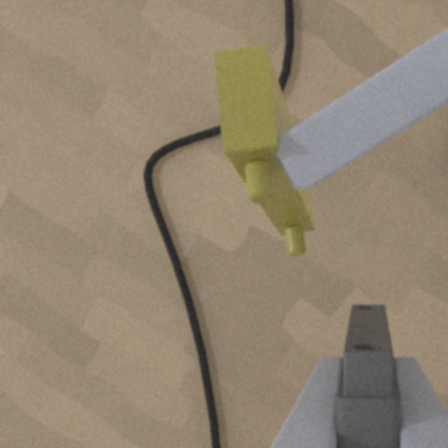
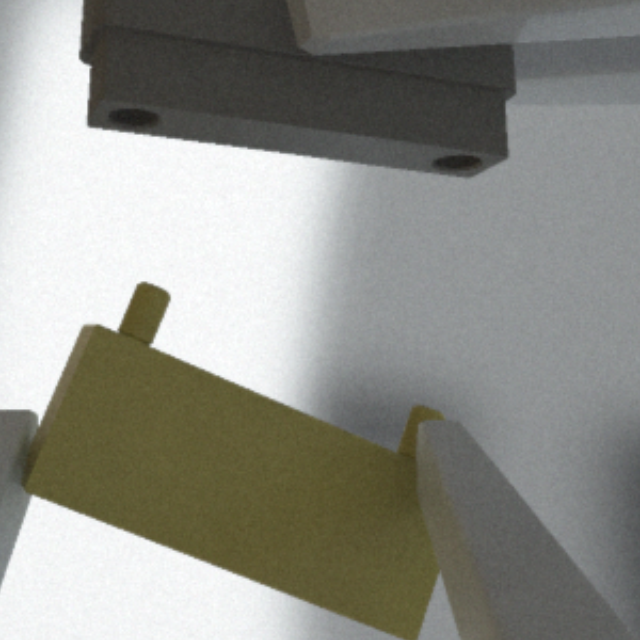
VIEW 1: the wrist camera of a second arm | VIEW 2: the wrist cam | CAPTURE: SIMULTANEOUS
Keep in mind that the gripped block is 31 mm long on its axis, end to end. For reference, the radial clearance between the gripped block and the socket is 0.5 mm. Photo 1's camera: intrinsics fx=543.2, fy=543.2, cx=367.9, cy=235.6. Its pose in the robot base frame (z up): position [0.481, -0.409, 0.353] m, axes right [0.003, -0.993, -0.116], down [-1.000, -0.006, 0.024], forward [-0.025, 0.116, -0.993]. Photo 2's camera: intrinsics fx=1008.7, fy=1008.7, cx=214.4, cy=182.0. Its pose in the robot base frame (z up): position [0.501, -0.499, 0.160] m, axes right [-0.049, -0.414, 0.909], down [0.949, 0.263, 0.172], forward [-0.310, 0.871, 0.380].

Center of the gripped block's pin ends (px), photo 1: (282, 231)
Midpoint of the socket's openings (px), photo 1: (368, 323)
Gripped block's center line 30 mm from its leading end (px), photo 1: (269, 118)
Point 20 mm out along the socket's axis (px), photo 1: (368, 244)
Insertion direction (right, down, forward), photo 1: [0.00, 1.00, 0.05]
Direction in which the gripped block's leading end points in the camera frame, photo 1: [0.15, 0.95, -0.27]
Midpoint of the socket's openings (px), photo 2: (303, 142)
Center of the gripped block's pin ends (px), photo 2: (297, 350)
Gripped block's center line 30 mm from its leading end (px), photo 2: (218, 559)
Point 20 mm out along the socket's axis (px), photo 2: (303, 296)
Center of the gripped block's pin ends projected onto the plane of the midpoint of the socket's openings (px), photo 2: (297, 191)
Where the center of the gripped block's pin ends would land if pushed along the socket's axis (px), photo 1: (283, 330)
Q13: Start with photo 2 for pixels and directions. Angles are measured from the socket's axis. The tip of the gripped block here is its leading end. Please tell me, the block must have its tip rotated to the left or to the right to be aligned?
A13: To the left.
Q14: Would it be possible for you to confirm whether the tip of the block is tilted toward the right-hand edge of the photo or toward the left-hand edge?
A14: It is tilted toward the right-hand edge.
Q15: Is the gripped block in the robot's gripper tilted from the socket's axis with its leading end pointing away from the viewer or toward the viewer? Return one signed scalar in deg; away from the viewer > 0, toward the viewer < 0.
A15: -1
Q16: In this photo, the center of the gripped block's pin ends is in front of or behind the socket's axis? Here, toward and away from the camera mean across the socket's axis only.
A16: Behind
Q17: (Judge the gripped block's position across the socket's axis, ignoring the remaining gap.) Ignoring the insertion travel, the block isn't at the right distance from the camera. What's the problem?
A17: It's too far from the camera.
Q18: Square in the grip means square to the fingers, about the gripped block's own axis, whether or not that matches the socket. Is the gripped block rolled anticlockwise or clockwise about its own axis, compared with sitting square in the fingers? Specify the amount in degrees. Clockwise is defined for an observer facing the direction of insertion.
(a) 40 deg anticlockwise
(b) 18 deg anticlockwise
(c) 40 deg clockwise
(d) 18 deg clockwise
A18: d
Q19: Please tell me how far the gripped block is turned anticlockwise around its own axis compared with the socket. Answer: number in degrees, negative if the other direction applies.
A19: 0
